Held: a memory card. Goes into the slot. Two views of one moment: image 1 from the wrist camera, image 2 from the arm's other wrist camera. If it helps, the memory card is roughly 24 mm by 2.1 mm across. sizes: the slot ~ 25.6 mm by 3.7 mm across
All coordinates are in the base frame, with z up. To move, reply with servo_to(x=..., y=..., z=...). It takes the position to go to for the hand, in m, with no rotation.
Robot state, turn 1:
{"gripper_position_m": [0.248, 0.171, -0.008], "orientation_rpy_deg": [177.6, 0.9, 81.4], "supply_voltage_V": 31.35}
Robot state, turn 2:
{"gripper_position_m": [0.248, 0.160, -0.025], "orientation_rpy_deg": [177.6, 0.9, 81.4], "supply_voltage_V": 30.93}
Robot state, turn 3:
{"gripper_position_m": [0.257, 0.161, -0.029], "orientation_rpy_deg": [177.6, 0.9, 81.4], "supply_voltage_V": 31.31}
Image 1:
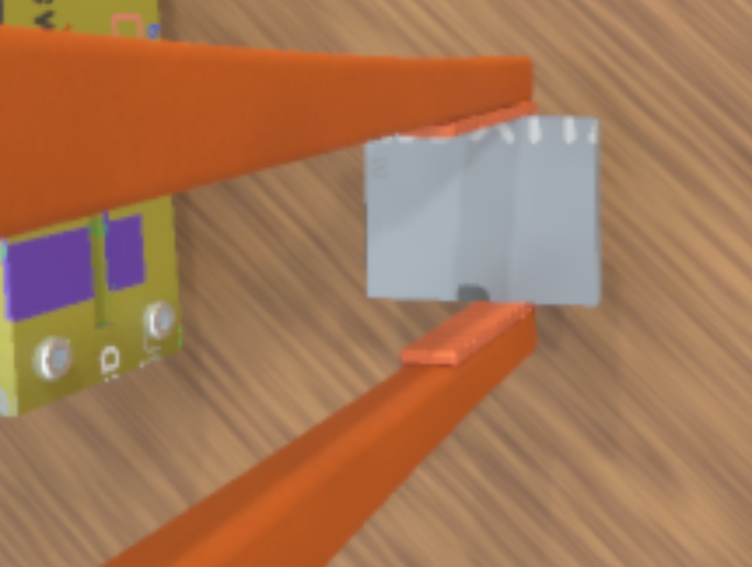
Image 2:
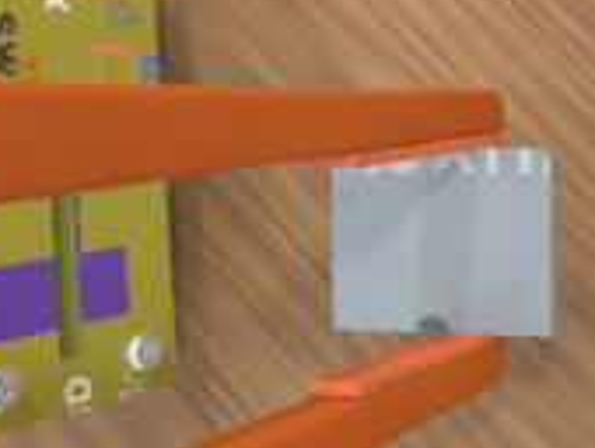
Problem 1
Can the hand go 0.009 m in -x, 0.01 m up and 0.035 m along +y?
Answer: servo_to(x=0.248, y=0.196, z=-0.019)
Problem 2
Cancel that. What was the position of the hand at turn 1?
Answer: [0.248, 0.171, -0.008]
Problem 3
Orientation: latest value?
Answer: [177.6, 0.9, 81.4]
